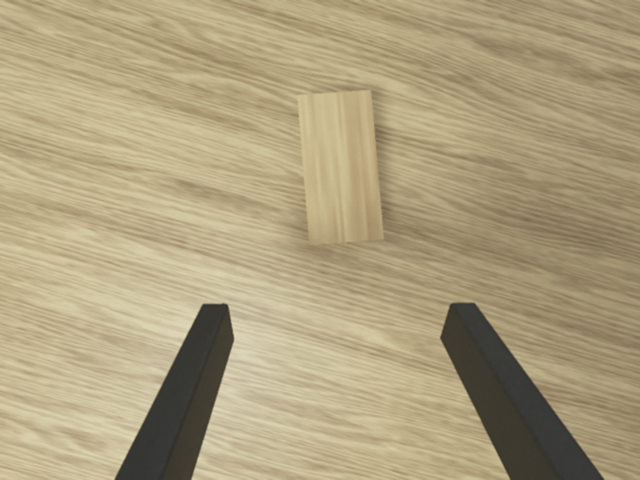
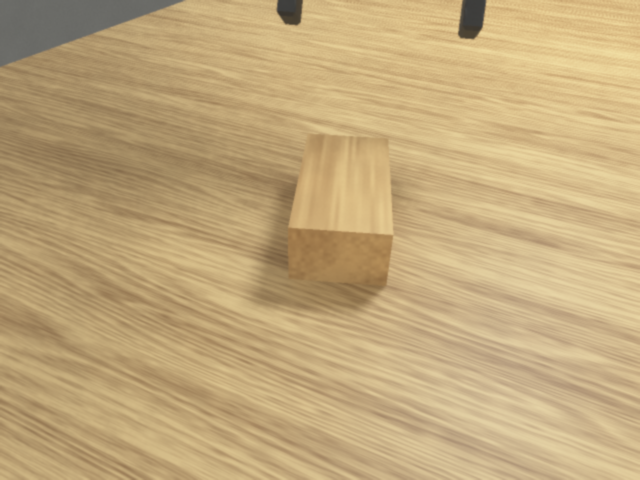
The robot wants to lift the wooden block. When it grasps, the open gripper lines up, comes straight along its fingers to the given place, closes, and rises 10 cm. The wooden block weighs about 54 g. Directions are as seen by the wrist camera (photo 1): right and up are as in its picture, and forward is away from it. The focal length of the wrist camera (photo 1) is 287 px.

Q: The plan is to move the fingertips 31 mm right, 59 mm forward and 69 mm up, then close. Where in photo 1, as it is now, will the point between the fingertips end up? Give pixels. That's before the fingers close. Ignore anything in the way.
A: [384, 174]

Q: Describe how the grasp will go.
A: A finger hits the wooden block on the way in.

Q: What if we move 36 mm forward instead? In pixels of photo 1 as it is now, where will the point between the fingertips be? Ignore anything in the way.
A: [334, 299]

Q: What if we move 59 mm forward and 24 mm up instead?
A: [332, 251]

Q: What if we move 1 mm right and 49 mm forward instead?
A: [334, 294]

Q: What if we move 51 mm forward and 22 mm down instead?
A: [332, 332]

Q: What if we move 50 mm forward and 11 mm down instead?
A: [332, 314]

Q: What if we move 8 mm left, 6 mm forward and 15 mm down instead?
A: [318, 352]
